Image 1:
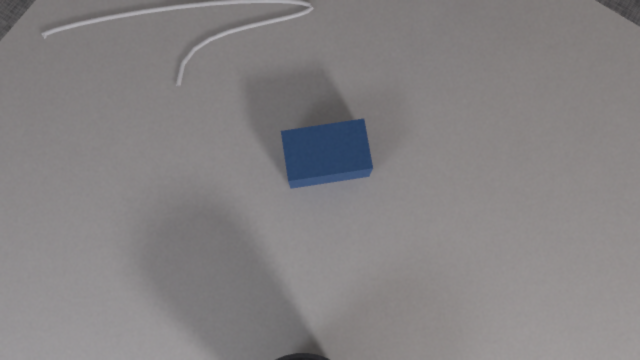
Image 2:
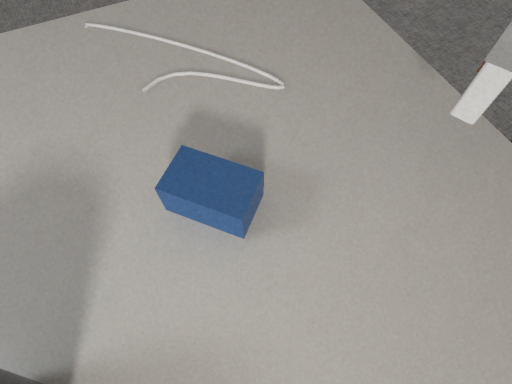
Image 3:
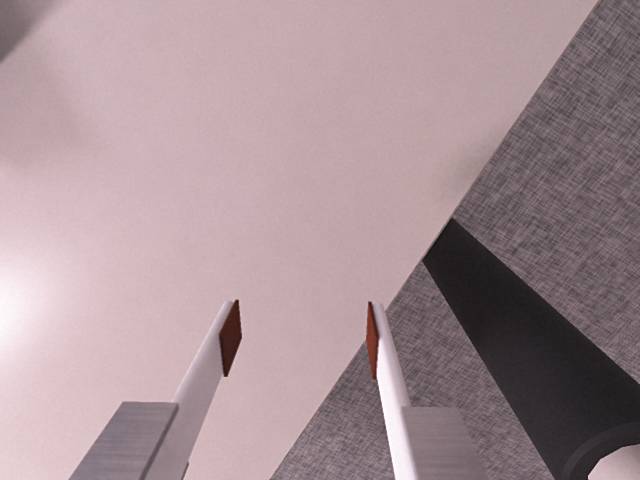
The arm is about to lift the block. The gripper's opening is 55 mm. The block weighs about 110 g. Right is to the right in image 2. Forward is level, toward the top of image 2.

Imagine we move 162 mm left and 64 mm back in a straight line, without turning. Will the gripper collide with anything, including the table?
No
